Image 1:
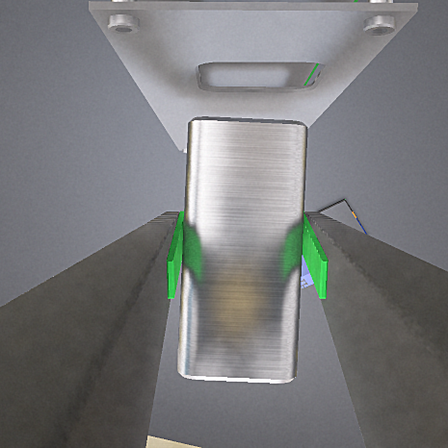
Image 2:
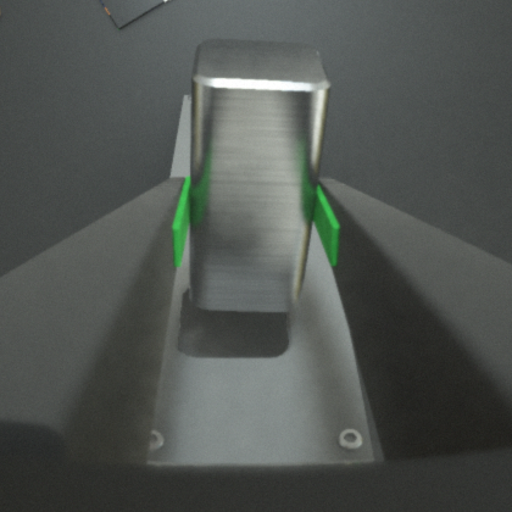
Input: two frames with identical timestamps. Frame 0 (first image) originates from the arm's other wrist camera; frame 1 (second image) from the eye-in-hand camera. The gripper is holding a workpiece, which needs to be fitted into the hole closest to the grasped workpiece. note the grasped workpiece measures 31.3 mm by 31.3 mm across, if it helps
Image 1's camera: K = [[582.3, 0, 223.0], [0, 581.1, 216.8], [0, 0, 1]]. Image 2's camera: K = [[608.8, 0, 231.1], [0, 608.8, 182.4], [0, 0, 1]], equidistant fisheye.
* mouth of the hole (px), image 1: [259, 78]
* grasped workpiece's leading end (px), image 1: [246, 126]
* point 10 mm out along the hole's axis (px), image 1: [259, 115]
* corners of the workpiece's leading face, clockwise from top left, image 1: [191, 115], [305, 120], [292, 136], [197, 132]
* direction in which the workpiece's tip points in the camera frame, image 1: [0.04, -1.00, 0.00]
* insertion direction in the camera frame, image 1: [0.00, -1.00, 0.00]
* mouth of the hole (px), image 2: [233, 316]
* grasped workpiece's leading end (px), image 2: [244, 277]
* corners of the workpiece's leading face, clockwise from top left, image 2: [197, 246], [289, 249], [297, 312], [192, 309]
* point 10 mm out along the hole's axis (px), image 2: [233, 292]
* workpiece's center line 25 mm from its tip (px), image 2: [249, 206]
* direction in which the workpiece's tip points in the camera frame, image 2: [-0.04, 0.85, 0.52]
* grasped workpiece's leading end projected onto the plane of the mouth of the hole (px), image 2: [243, 308]
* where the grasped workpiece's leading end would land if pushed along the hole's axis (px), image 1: [246, 81]
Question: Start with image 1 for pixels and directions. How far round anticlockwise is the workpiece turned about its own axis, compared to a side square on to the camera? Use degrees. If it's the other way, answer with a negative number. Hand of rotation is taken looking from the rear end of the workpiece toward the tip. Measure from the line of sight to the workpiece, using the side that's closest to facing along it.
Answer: -2
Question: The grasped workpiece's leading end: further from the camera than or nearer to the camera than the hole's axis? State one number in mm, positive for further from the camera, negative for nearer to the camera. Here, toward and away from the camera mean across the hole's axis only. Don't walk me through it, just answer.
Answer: 3
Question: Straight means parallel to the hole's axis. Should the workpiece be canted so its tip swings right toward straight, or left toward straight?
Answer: Left
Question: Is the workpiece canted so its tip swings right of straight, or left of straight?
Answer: Right
